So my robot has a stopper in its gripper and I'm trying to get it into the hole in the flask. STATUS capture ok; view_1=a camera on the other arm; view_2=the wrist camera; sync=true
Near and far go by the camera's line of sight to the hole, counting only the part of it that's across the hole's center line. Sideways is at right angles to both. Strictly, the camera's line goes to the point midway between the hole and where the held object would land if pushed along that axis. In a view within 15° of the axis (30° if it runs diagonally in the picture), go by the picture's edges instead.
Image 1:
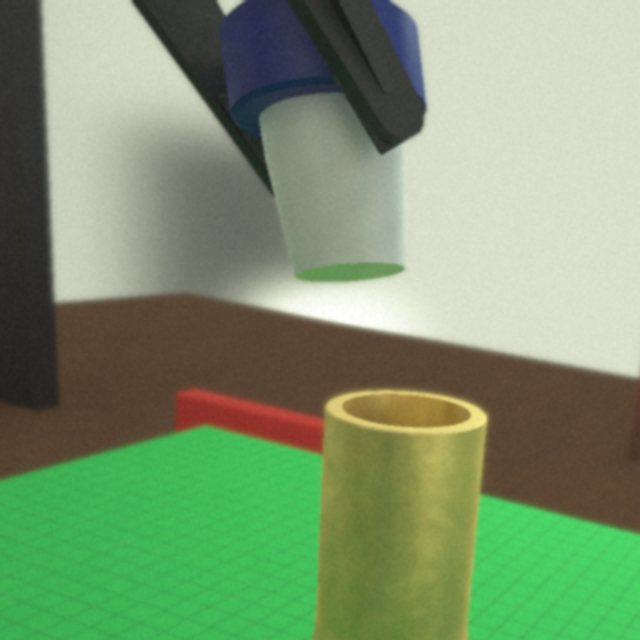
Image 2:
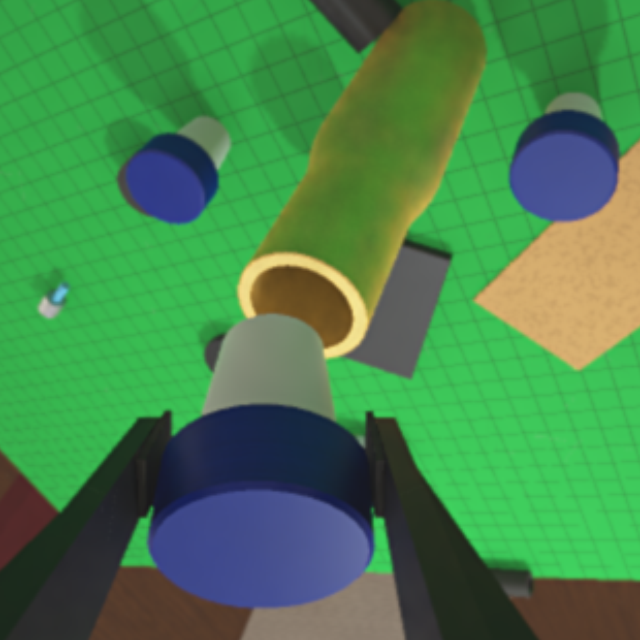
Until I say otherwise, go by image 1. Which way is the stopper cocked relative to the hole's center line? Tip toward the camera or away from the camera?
toward
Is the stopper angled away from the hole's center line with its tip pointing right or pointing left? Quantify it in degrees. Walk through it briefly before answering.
Tip at (351, 273)
30 mm back along its center line: (332, 118)
If it were straight, that would be at (359, 110)
The difference has a component of 28.9 px left
At about 5.48 px/mm, that's 28.9 / 5.48 = 5.3 mm
Its tail end leans asin(5.3 / 30) = 10° that way, so its tip points right
So: 10° right
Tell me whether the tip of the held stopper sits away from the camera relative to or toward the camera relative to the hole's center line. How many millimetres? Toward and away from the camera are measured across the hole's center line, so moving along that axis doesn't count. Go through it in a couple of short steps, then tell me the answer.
Image 1: tip at (351, 273), hole at (407, 409)
Image 2: tip at (273, 352), hole at (301, 308)
Let g be the gap along the axis, d the offset away from image 1's camera, and s the offset to the right in image 1
s ≈ -12.7 mm
In image 1 it looks 25.8 mm out along the axis: 0.97 g + 0.25 d + 0.01 s = 25.8
In image 2 it looks -1.0 mm across the axis (right is positive): 0.98 d - 0.17 s = -1.0
Solving: g = 27.6 mm, d = -3.2 mm
So: 3.2 mm toward
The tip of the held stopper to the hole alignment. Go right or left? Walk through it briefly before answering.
Tip at (351, 273), hole at (407, 409)
Gap along the axis ≈ 27.7 mm
Pushed straight in, it lands at (344, 409)
Its miss has a component of 63.0 px left
Scale that way ≈ 4.94 px/mm
Offset = 63.0 / 4.94 = 12.8 mm
So: right
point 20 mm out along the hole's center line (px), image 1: (414, 315)
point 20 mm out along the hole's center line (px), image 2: (272, 364)
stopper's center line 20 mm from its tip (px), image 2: (268, 426)
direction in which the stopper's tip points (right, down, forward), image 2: [-0.02, -0.66, 0.75]
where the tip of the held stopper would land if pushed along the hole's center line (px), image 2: (315, 272)
